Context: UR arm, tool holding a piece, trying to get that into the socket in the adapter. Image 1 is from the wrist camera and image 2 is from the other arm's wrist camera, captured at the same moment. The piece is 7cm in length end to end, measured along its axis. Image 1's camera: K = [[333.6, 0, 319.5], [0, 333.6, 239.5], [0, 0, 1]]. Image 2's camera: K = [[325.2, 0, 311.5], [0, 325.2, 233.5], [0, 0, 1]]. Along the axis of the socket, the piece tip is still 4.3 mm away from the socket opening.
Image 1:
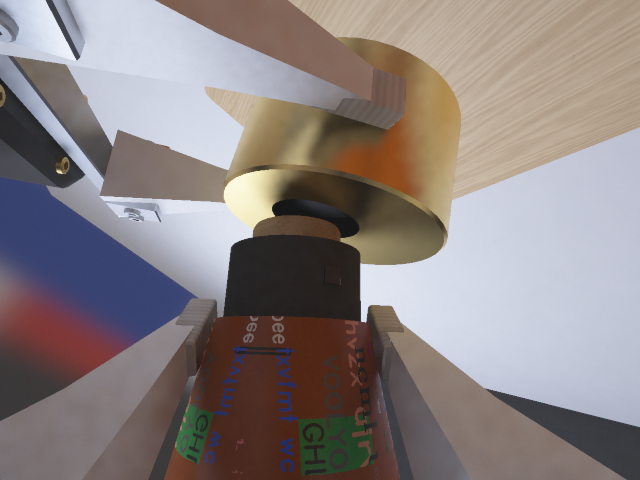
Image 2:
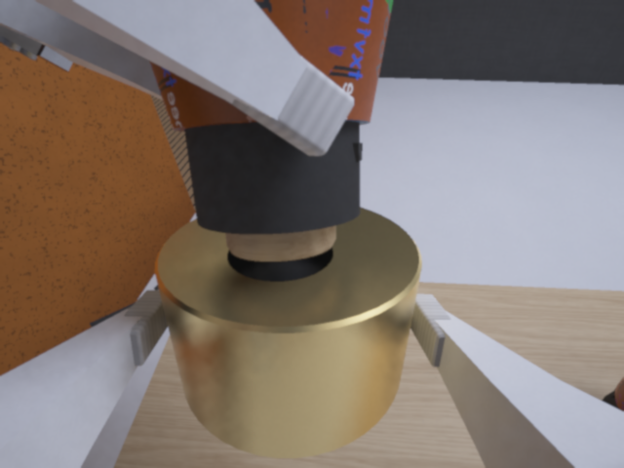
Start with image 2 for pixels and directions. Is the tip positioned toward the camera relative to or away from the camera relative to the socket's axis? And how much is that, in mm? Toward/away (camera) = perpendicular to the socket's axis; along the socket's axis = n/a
Toward, 4.2 mm
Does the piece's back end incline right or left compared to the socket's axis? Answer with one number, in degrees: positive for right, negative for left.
-2
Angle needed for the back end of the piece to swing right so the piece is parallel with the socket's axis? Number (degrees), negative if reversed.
2
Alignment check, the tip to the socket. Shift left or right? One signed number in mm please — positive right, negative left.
-0.4
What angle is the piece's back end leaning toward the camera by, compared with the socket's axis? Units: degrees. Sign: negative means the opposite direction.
-12
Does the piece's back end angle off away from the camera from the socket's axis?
Yes
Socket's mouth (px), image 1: [315, 220]
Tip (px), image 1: [297, 230]
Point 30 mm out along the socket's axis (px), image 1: [288, 325]
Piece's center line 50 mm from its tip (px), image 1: [287, 429]
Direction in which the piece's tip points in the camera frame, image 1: [0.03, -0.95, 0.30]
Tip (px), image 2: [282, 243]
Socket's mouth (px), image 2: [280, 251]
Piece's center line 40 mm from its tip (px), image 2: [268, 47]
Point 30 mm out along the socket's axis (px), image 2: [276, 123]
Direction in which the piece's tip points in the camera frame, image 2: [0.04, 0.96, 0.26]
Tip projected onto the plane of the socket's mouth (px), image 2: [282, 260]
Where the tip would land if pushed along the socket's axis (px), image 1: [301, 216]
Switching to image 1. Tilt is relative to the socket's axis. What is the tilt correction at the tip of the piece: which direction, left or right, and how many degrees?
Right, 12°
